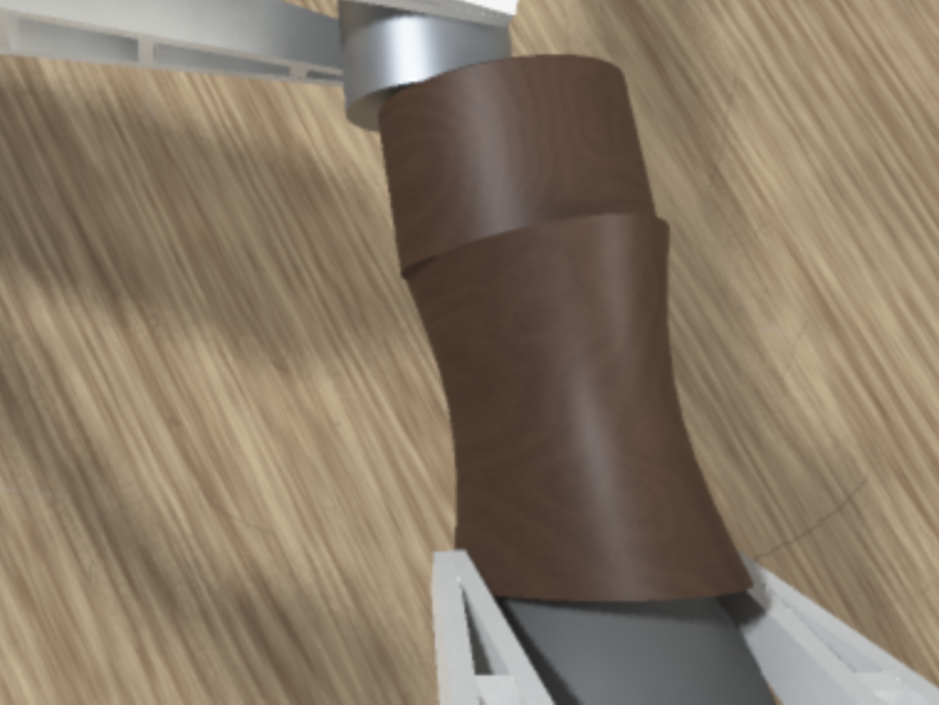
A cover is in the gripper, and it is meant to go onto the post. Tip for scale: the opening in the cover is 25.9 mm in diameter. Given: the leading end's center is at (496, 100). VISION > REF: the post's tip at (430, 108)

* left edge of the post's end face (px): (346, 117)
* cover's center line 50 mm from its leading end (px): (566, 467)
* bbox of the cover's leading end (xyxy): [377, 53, 623, 138]
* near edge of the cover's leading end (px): (496, 59)
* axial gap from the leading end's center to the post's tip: 1.2 mm
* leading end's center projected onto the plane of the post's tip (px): (495, 92)
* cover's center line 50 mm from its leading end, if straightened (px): (542, 468)
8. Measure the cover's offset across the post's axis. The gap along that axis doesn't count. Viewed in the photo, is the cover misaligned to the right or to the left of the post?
Right
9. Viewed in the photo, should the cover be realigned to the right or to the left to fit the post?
Left
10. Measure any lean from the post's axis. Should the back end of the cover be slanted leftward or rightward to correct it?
It should be slanted leftward.
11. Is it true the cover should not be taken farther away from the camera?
No
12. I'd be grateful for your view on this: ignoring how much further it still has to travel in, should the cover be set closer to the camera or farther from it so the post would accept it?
farther
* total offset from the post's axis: 10.2 mm
